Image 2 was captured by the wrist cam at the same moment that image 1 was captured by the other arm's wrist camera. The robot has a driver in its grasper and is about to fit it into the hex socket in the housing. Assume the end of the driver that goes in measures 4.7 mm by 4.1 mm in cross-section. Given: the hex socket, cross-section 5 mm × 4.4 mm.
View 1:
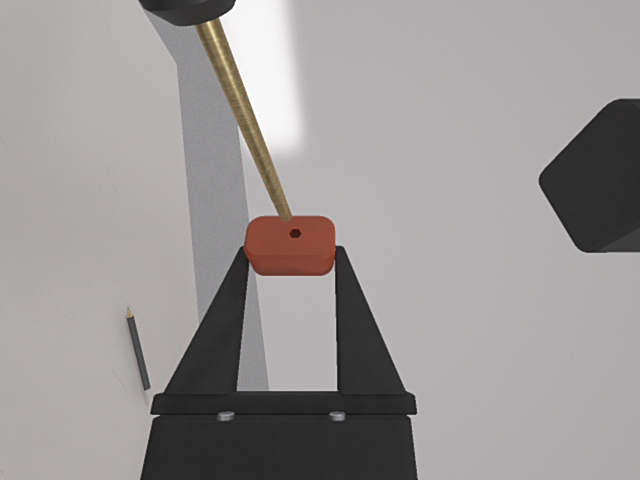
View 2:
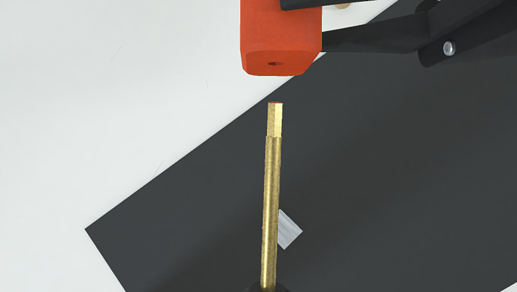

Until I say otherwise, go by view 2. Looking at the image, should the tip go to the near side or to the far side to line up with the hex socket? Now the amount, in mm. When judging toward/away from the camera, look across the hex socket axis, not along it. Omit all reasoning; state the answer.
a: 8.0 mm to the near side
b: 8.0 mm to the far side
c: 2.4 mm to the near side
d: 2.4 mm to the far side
c
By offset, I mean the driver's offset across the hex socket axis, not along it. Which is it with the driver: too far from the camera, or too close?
Too far from the camera, 2.4 mm.
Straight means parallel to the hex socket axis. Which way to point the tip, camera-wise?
Away from the camera.
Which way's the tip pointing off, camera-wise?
Toward the camera.
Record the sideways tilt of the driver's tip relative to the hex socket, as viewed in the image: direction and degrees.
Right, 2°
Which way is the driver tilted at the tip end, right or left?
Right
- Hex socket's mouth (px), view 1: x=295, y=233
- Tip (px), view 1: x=286, y=217
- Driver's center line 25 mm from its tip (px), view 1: x=263, y=162
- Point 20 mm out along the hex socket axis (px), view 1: x=290, y=200
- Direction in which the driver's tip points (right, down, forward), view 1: [0.14, 0.54, 0.83]
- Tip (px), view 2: x=275, y=102
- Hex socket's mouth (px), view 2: x=275, y=63
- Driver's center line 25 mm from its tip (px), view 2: x=271, y=185
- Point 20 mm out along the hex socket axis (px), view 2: x=275, y=134
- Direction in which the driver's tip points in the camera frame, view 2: [0.03, -0.99, -0.15]
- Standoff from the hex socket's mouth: 10.5 mm
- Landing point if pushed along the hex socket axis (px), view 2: x=275, y=65
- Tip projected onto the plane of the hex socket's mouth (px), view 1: x=289, y=233
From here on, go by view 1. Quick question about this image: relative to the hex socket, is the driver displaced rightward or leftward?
It's displaced leftward.
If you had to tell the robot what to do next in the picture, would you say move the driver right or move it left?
I'd say move it right.
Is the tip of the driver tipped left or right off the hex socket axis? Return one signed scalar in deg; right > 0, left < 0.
8
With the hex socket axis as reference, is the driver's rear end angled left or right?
Left
